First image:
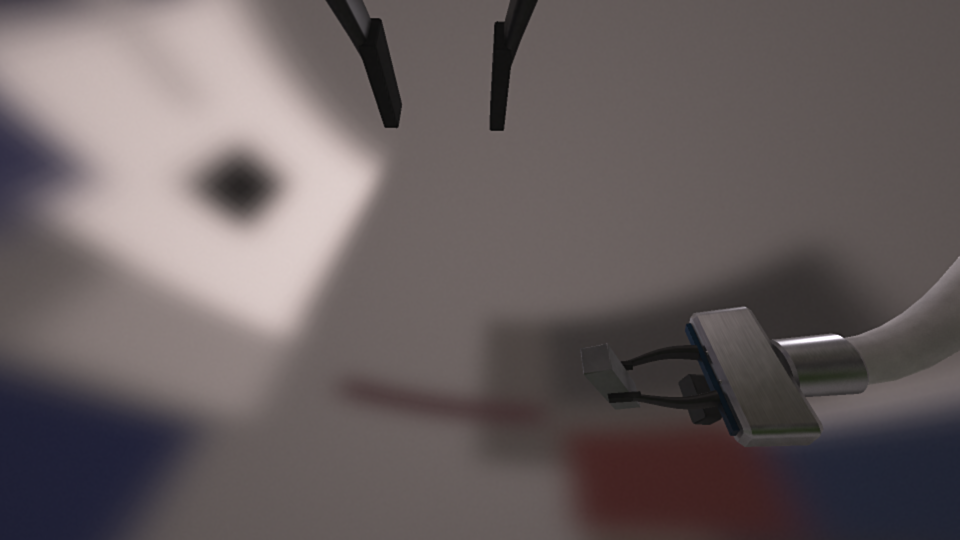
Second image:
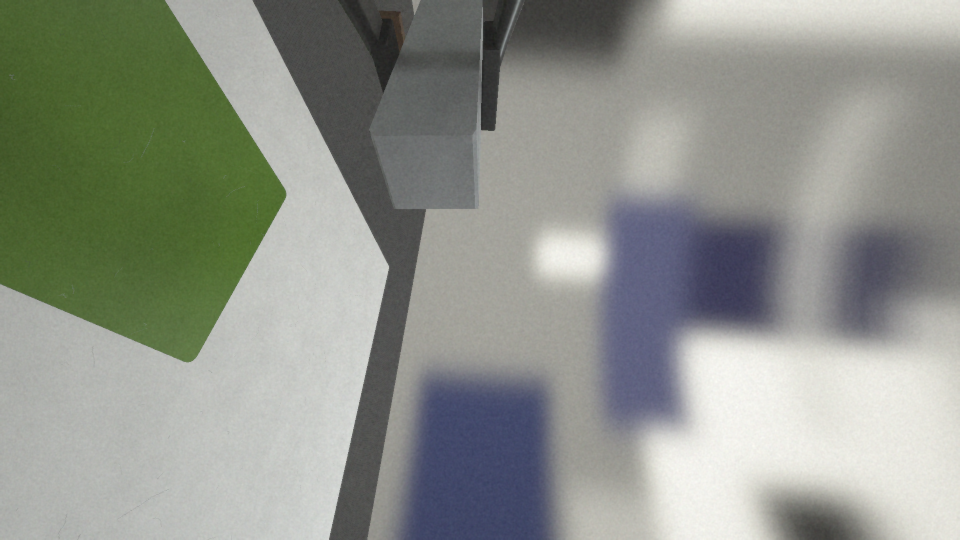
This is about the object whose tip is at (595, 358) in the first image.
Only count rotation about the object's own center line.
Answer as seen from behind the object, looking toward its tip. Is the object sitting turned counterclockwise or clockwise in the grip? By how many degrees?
counterclockwise, 2°
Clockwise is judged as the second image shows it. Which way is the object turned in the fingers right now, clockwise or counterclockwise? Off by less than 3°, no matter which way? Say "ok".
ok
